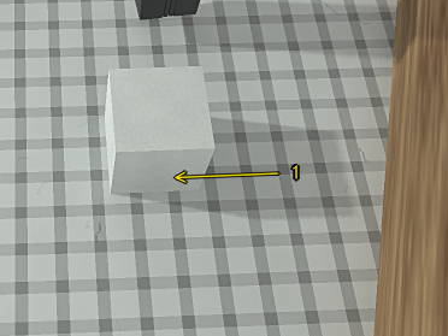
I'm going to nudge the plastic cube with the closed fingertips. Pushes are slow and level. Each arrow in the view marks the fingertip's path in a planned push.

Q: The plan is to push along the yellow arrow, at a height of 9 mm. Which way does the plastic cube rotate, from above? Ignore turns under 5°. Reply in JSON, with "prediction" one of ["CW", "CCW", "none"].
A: {"prediction": "CW"}
